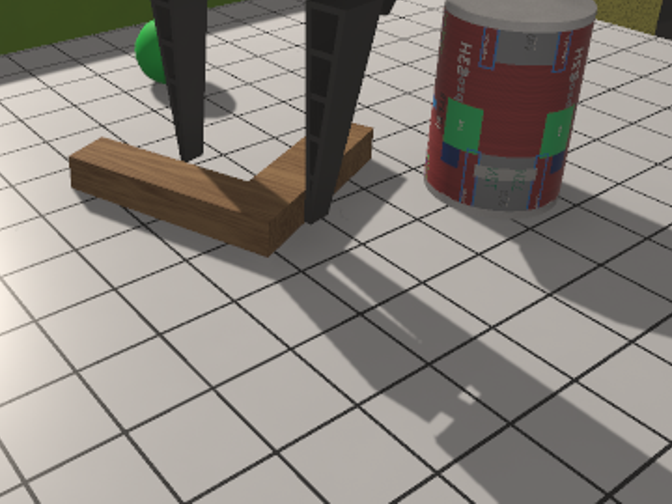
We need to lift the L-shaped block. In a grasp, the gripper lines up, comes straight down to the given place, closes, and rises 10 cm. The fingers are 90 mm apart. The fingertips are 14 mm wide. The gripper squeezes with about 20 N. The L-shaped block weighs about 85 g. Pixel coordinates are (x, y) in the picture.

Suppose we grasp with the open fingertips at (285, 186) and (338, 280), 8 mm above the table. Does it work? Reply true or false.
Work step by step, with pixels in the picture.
Way in: a finger hits the L-shaped block at (295, 161).
Answer: false
